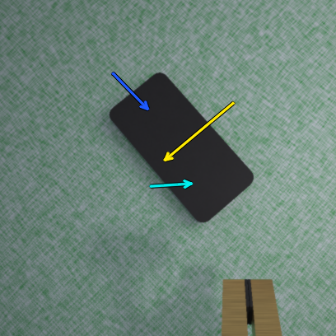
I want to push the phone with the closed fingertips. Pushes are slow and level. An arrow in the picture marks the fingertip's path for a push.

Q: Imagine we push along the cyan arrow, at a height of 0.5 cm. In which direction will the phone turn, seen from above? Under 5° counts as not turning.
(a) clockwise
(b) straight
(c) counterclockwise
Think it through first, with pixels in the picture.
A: The push goes from (150, 186) to (191, 183).
In the picture, it goes mostly right.
The center of mass is at (181, 146).
The push's line passes below the center of mass.
Pushing right, below the center of mass, turns it counterclockwise.
Answer: c
